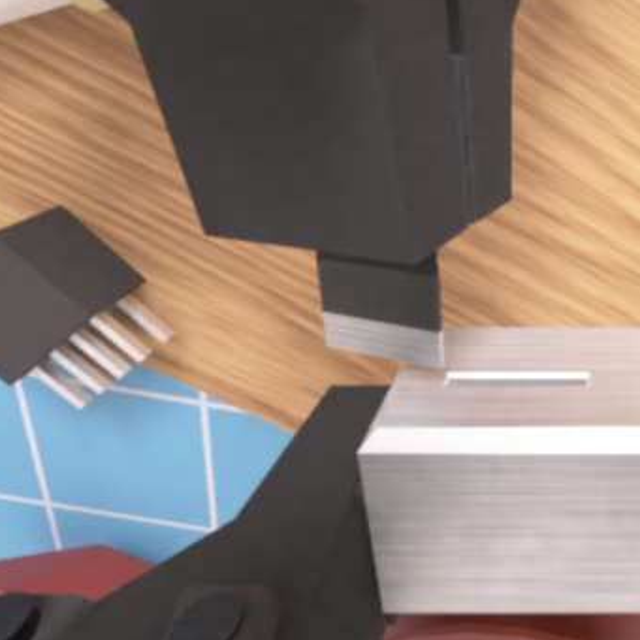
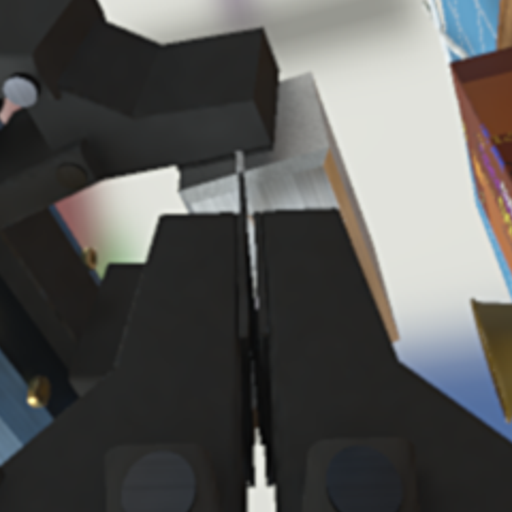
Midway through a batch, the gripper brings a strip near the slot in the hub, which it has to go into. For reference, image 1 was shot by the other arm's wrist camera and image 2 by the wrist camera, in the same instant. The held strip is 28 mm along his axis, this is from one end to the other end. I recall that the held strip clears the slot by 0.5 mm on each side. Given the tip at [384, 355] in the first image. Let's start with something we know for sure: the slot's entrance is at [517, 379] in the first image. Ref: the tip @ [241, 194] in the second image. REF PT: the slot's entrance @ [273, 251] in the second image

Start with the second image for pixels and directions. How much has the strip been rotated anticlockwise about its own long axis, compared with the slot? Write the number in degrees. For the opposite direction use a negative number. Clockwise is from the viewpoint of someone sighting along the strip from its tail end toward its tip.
-17.7
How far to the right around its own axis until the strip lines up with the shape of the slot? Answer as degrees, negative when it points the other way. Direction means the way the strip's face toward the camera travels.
-17.7
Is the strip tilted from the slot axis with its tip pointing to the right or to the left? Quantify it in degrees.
left, 2.3 degrees
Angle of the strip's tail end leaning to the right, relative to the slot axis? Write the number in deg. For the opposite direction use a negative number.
2.3
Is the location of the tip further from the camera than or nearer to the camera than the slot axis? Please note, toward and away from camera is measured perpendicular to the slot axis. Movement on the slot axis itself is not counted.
nearer
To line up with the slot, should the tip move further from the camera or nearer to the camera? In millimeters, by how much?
further, 13.2 mm
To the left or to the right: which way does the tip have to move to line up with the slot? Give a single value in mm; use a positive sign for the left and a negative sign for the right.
-3.9
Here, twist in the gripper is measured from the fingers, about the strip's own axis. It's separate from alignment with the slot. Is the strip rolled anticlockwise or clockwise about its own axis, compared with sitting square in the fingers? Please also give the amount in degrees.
0.0 degrees
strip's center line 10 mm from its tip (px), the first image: [375, 265]
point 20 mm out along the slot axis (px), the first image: [509, 196]
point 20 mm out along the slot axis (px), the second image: [284, 381]
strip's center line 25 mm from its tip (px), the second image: [257, 369]
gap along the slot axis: 2.9 mm
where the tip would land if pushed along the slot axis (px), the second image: [240, 180]
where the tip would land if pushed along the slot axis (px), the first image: [387, 379]
